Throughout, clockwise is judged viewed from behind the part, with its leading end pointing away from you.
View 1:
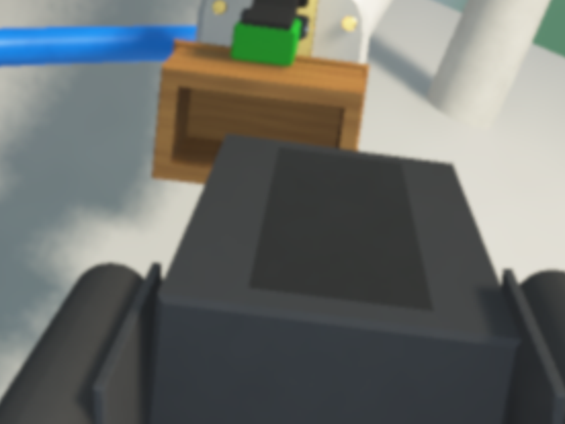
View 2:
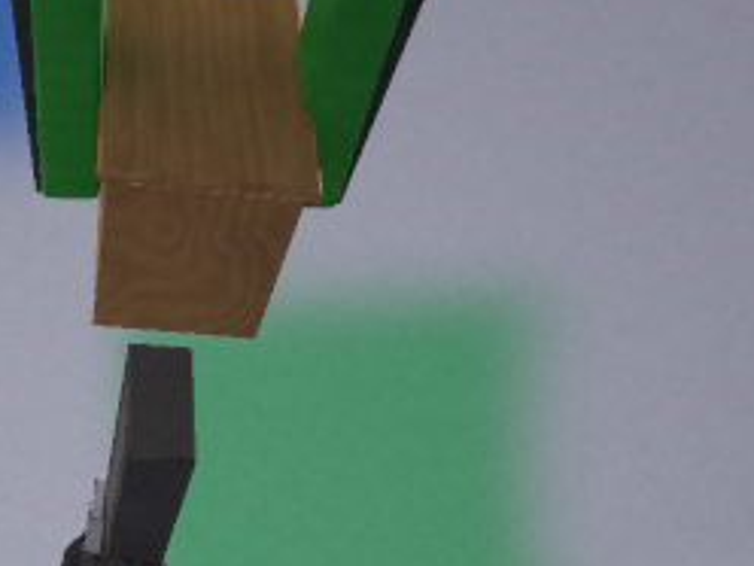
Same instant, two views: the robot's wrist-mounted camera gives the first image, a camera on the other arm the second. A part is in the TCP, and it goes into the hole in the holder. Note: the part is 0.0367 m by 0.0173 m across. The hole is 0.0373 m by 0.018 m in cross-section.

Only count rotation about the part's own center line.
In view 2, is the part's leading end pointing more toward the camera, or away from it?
toward
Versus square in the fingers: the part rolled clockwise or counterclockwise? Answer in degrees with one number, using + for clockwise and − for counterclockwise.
7
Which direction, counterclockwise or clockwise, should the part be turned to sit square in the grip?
counterclockwise
